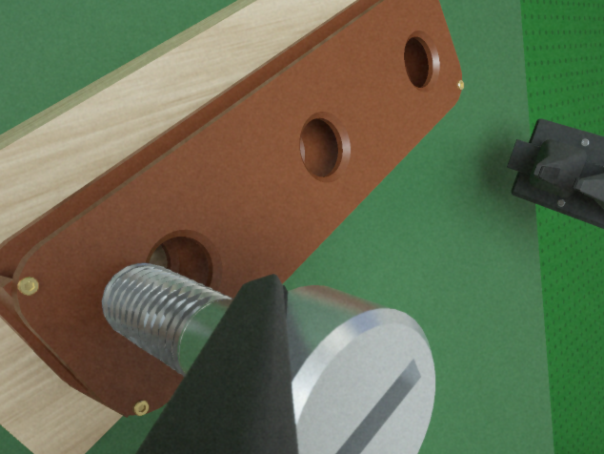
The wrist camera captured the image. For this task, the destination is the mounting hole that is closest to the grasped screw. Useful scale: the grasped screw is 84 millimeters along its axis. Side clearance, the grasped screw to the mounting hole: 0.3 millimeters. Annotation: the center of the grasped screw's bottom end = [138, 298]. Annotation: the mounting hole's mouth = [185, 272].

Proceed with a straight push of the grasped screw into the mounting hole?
No. Swing the grasped screw's rear end 8 degrees toward the top of the picture, pivoting on its tip. Shift the grasped screw 9.2 mm toward the top of the picture and 13.8 mm away from the viewer. Then guide it straight in.
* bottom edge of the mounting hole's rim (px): [177, 308]
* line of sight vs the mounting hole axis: 30 degrees
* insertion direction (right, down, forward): [-0.74, -0.06, 0.67]
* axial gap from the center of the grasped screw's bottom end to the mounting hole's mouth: 4.0 mm
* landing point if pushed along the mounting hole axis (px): [131, 296]
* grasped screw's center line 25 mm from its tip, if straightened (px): [189, 310]
